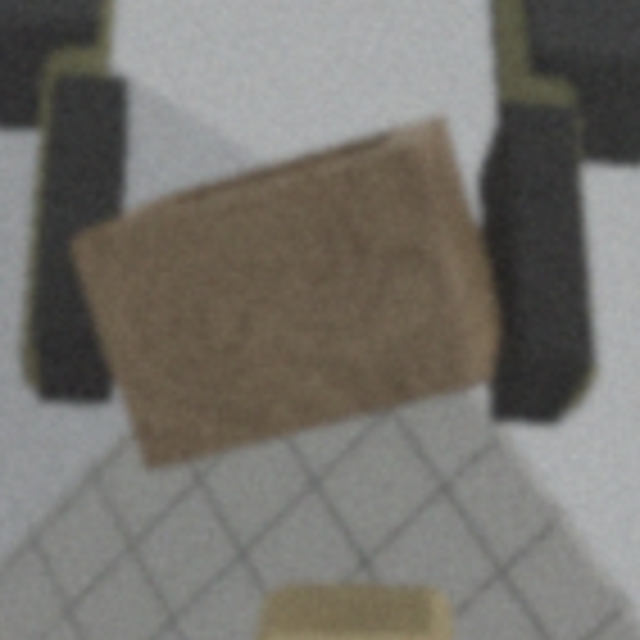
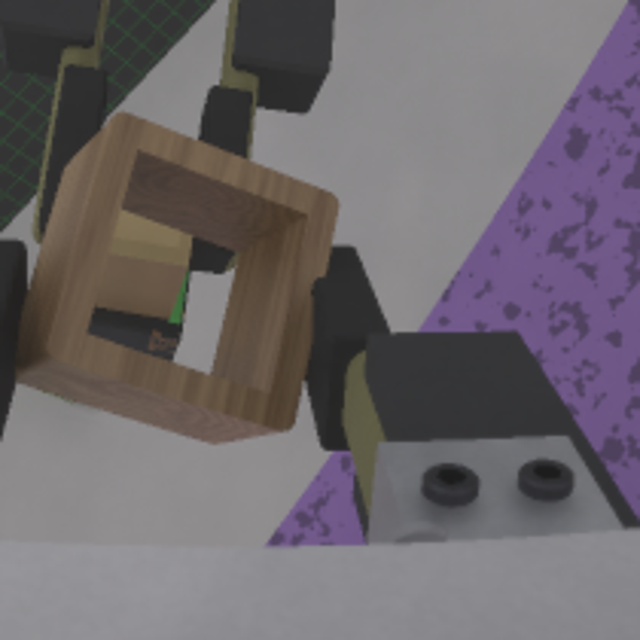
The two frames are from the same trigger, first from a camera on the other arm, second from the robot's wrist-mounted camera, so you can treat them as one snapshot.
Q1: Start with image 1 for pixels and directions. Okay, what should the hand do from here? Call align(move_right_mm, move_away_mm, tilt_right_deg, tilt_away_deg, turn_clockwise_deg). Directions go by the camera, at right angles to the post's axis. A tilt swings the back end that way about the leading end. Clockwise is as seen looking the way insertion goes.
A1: align(1.6, -19.3, 16, -1, -6)
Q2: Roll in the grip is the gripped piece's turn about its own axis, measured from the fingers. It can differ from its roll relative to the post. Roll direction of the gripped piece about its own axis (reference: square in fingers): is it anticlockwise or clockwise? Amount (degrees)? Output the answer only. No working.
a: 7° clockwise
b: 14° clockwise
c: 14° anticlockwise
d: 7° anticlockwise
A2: b
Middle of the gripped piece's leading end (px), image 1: [336, 388]
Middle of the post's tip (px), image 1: [354, 608]
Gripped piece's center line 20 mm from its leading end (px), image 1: [272, 179]
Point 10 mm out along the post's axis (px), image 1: [354, 492]
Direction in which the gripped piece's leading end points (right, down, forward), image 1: [0.28, 0.93, 0.25]
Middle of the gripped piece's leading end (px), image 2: [143, 303]
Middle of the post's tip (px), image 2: [142, 201]
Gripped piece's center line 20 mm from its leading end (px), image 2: [201, 272]
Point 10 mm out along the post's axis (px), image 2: [147, 178]
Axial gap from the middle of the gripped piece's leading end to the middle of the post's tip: 14.5 mm
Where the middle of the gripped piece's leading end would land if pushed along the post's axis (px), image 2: [137, 328]
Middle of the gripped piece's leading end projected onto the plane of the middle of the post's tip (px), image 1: [336, 539]
